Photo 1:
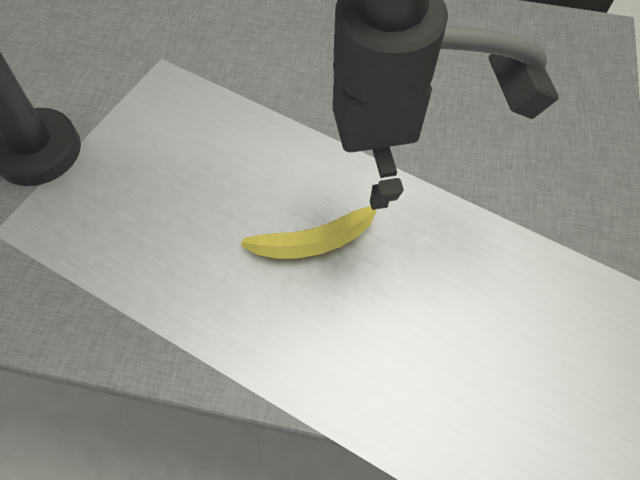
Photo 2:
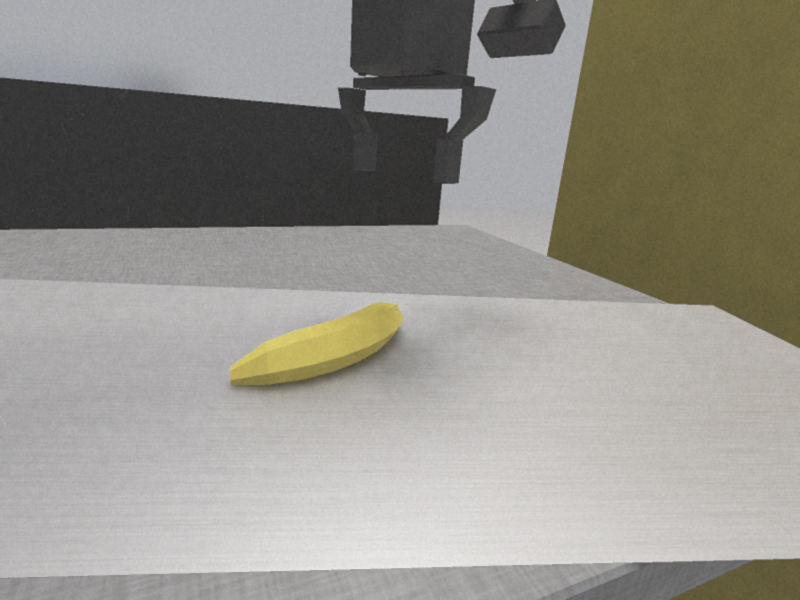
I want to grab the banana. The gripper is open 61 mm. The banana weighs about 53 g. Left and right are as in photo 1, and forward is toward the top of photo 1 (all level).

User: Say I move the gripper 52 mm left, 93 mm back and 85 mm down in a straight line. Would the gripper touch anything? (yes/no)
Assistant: no
